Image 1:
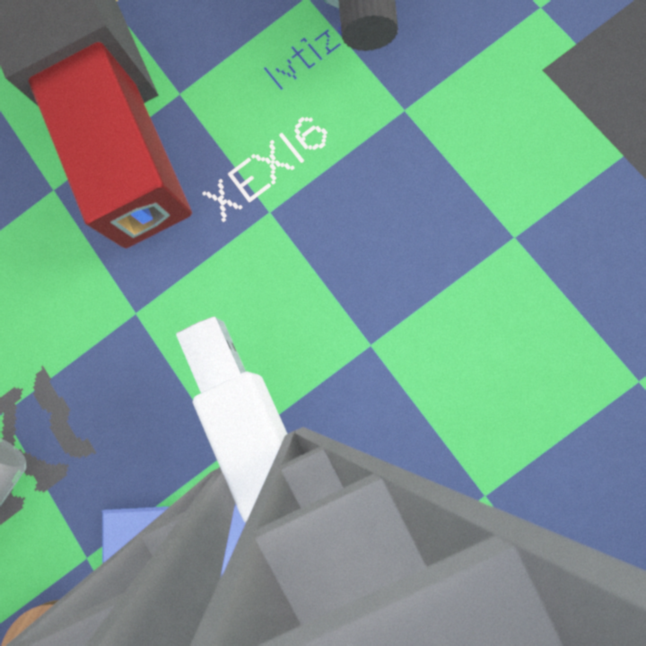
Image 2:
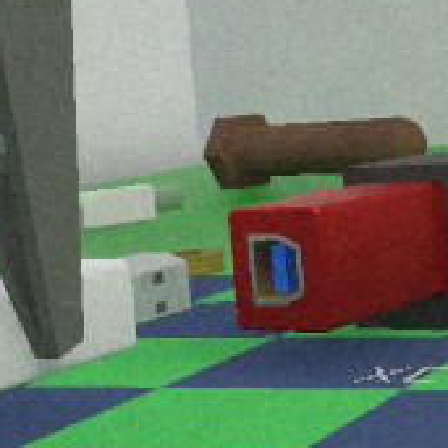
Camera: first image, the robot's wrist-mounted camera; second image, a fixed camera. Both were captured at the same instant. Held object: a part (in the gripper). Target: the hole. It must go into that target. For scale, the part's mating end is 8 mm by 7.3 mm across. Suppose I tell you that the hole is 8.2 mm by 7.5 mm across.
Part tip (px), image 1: (201, 327)
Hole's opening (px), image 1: (142, 219)
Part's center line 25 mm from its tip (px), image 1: (256, 453)
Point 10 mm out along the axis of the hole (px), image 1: (161, 263)
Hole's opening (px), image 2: (276, 269)
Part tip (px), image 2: (168, 283)
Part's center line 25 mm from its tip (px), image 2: (20, 325)
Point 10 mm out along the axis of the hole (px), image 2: (230, 281)
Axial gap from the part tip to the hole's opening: 26 mm
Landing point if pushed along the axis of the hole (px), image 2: (291, 254)
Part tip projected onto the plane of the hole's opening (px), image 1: (150, 209)

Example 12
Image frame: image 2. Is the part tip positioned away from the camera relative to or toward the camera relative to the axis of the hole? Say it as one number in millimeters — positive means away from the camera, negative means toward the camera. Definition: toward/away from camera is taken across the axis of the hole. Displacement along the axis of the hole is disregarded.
-3

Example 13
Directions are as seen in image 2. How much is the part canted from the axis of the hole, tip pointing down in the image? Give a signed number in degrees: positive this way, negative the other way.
-1

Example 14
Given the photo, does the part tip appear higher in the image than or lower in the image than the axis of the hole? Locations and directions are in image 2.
Higher

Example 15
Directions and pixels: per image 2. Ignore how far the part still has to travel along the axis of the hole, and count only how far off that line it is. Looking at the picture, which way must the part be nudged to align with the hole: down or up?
Down
